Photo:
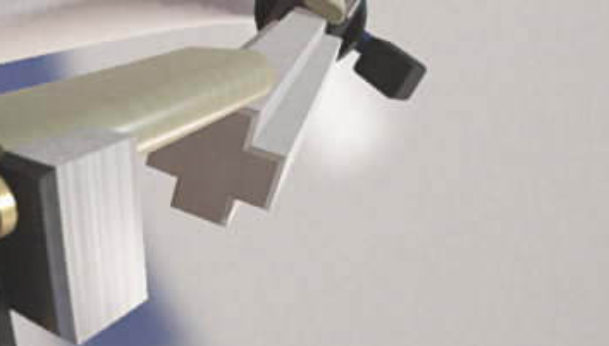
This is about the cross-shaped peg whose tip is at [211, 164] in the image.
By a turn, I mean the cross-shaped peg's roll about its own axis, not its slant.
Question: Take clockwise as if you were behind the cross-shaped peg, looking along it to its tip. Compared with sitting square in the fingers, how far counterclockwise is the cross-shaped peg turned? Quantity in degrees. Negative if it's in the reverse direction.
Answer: -19

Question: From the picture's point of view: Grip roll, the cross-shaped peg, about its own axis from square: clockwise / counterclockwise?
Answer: Counterclockwise

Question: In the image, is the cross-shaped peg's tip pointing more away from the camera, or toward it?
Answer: Toward
